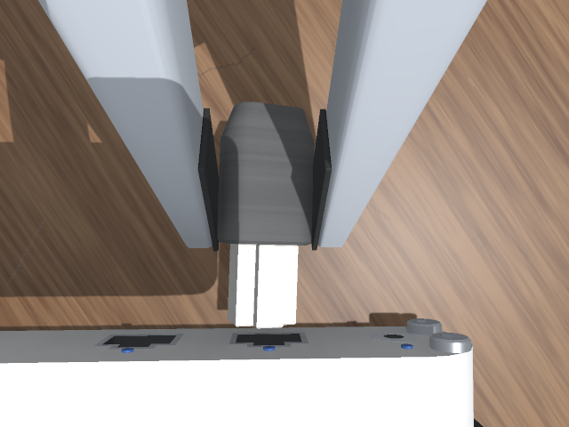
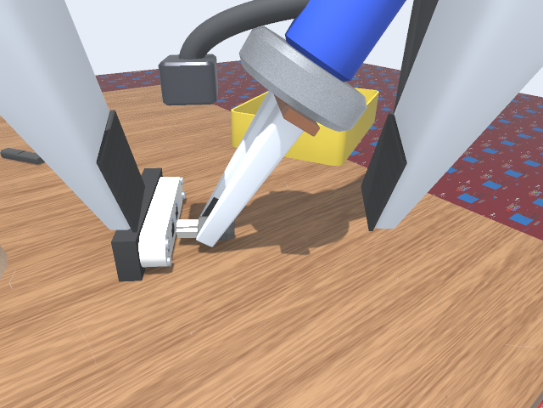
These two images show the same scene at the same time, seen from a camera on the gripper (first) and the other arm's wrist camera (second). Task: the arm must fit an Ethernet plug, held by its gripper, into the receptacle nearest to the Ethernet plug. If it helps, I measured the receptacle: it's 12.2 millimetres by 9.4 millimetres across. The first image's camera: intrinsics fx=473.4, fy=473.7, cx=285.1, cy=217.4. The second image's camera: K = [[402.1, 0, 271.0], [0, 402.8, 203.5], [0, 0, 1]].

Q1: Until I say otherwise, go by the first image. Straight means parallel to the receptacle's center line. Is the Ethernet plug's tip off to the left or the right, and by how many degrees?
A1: The left, 2°
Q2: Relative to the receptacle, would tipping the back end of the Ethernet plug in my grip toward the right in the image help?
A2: No
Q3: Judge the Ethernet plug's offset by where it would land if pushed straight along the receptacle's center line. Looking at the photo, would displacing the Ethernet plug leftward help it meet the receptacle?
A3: No
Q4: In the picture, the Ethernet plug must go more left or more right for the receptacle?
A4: More right
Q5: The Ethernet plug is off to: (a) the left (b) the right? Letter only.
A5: a
